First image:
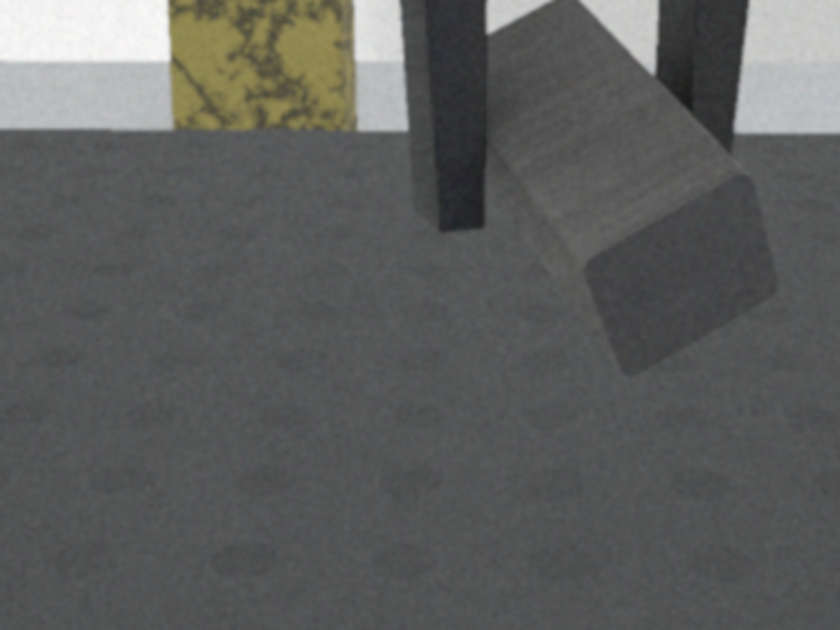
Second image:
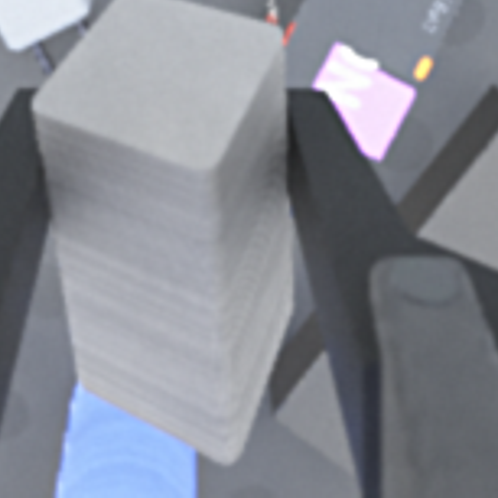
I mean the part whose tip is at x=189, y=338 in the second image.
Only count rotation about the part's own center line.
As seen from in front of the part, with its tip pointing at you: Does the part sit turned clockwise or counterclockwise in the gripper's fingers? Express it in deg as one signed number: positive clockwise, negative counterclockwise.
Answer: -27
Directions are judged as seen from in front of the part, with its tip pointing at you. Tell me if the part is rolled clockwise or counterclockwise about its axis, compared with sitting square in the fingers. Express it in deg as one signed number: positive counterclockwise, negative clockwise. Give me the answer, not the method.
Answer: +27
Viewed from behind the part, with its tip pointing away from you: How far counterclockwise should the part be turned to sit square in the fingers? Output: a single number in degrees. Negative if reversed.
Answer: +27
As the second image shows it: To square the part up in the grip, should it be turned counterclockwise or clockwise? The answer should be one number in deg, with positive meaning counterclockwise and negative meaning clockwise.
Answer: +27
